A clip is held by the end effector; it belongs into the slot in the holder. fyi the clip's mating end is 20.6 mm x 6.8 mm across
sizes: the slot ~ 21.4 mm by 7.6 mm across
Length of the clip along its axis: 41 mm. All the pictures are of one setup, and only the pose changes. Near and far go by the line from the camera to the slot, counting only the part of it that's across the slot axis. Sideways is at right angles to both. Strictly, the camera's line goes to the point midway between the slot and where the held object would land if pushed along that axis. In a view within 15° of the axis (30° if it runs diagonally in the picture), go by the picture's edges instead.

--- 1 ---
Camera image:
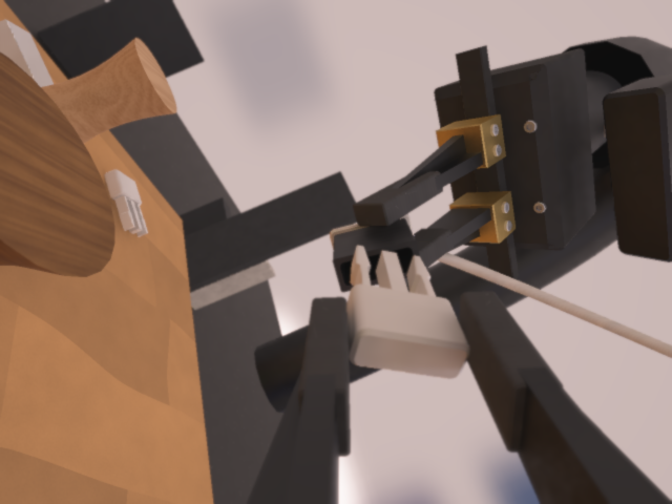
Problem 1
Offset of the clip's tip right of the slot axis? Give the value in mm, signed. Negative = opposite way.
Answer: 2.5

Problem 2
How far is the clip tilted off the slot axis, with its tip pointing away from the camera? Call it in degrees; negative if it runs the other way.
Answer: -8

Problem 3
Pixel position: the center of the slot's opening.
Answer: (377, 266)

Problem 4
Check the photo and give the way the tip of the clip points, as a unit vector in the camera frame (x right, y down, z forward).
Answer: [-0.03, -0.46, 0.88]

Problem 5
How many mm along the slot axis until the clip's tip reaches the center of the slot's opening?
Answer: 1.7 mm

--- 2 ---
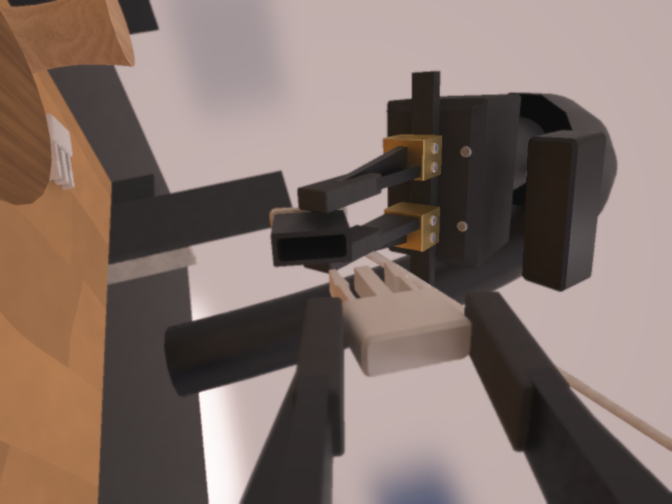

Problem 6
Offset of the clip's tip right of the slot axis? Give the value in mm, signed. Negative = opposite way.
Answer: 12.3

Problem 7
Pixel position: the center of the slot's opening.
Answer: (312, 248)

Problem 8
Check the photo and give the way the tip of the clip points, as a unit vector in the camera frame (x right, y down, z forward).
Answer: [-0.25, -0.32, 0.91]

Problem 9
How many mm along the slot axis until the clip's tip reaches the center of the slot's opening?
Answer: 13.4 mm

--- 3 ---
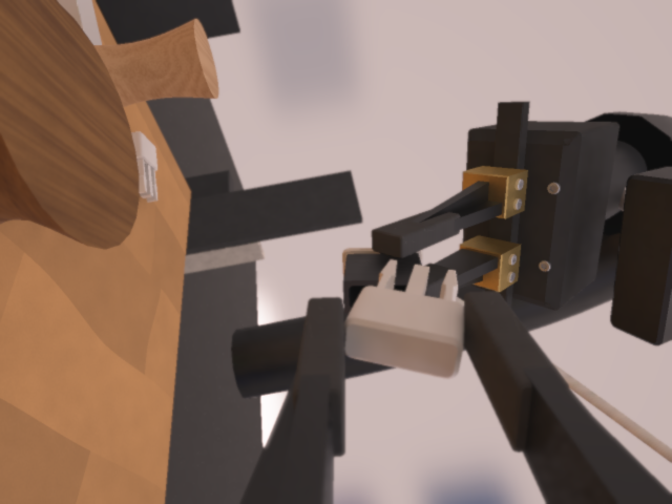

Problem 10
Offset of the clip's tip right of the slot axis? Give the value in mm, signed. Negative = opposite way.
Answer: 11.3

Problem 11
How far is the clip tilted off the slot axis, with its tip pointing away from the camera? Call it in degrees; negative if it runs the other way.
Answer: 2

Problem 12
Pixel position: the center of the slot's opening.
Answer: (384, 296)

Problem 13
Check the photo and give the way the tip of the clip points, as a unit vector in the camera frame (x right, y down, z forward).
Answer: [0.28, -0.32, 0.90]

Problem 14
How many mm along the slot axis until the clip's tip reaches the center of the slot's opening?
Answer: 2.7 mm

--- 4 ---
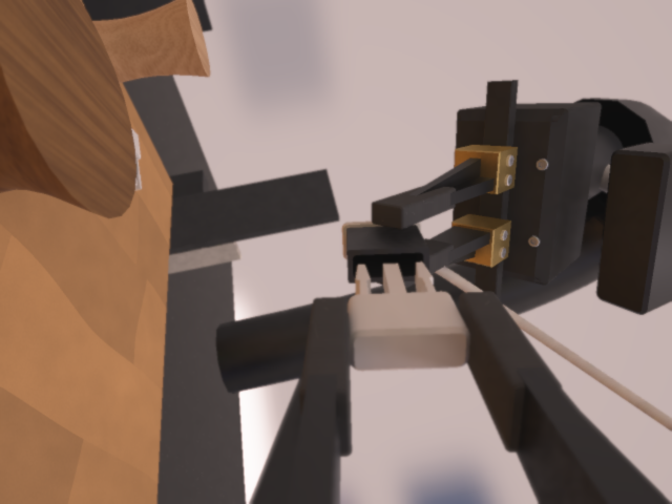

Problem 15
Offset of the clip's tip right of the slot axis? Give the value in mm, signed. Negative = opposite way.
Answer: 0.0

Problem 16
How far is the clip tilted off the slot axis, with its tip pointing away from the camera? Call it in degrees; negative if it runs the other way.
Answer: 0

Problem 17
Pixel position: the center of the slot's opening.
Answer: (388, 265)

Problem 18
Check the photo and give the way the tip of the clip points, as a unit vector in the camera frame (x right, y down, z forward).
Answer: [0.02, -0.34, 0.94]

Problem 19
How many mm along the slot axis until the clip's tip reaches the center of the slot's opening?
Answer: 6.9 mm

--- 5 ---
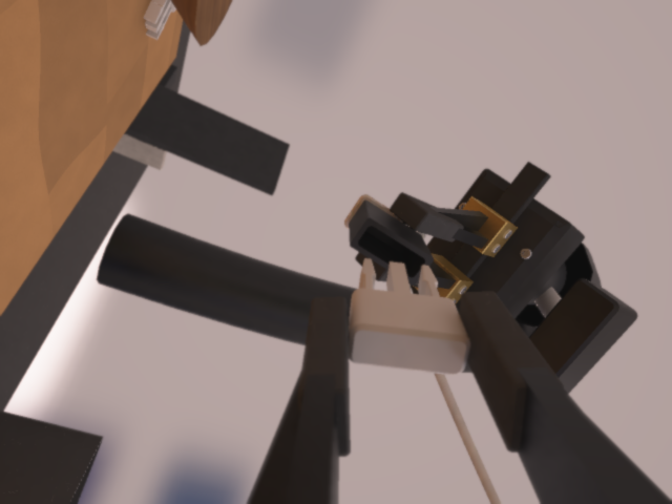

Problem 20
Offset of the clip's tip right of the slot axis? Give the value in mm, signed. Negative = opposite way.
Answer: -0.8

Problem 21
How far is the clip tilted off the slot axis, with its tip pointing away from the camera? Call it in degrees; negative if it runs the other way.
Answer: 0

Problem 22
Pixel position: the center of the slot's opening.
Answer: (391, 252)

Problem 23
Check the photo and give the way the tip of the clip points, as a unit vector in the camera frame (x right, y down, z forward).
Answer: [0.05, -0.35, 0.93]

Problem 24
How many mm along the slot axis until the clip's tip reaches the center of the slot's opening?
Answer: 10.6 mm

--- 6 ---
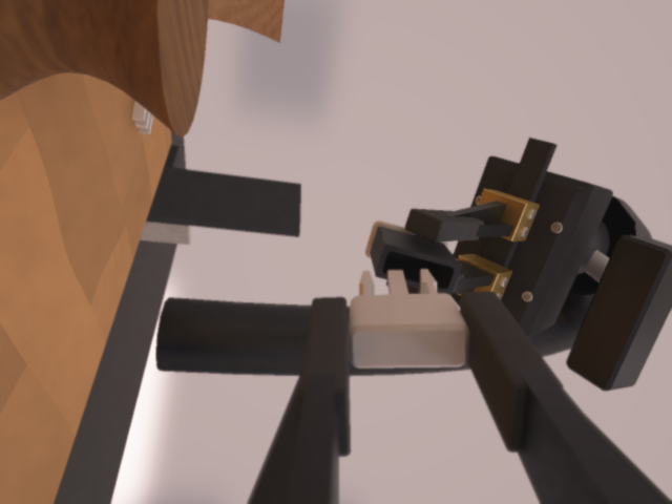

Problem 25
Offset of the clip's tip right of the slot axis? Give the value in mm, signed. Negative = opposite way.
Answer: -7.5

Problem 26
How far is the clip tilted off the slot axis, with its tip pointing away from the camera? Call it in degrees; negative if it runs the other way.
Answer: 2

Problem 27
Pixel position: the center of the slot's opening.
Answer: (418, 270)

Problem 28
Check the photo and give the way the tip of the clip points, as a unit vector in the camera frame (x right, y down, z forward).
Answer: [0.06, -0.27, 0.96]

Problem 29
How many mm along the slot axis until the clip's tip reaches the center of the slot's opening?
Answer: 7.8 mm

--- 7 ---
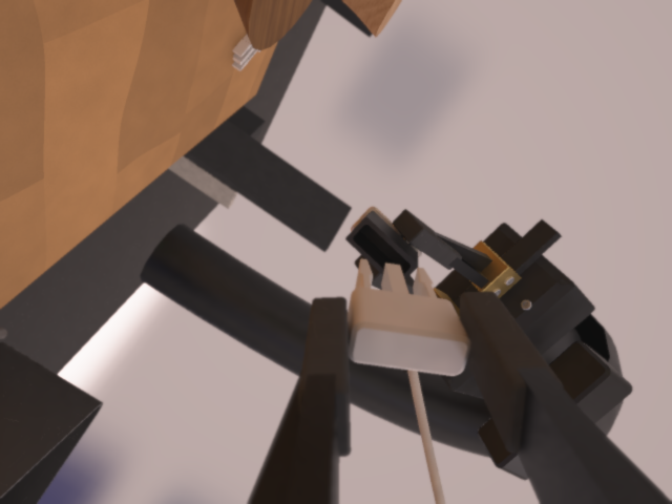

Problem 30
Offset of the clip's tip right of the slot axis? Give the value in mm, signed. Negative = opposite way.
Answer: 4.4

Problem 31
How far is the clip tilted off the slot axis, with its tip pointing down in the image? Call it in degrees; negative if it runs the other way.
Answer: -9

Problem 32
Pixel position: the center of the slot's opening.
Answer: (381, 252)

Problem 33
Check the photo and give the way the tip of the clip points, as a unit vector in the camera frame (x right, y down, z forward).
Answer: [0.02, -0.34, 0.94]

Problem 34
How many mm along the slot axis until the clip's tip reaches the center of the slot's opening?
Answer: Unclear from nearly end-on: roughly 11 to 28 mm. A look from the side would help.

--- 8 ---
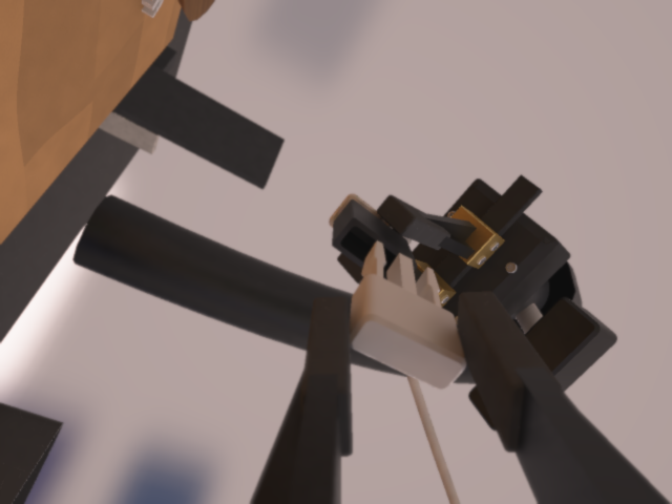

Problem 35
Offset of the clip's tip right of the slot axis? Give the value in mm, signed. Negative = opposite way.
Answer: 6.2

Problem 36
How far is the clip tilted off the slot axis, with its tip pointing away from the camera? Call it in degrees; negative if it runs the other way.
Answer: -5

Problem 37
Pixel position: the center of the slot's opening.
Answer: (374, 255)

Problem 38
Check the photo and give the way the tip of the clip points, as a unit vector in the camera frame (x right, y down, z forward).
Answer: [0.08, -0.43, 0.90]

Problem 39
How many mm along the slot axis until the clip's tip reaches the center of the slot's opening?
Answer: 5.4 mm
